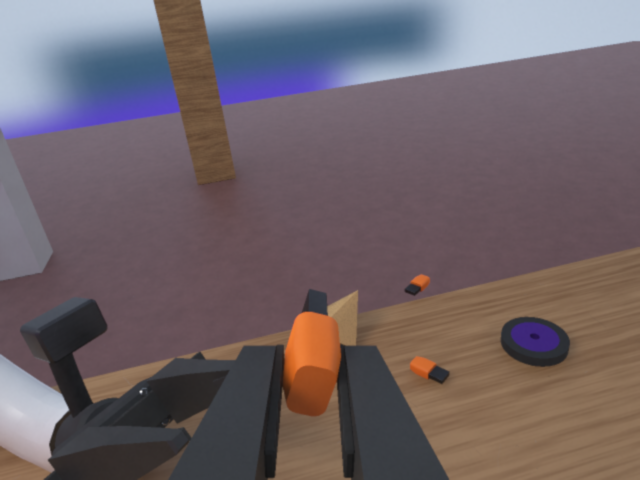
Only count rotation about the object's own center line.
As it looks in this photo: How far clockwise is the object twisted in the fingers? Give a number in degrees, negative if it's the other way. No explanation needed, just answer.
15

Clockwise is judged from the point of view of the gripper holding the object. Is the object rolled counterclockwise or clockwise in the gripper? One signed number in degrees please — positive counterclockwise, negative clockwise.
-15

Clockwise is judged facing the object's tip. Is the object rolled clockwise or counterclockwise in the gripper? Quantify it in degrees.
counterclockwise, 15 degrees
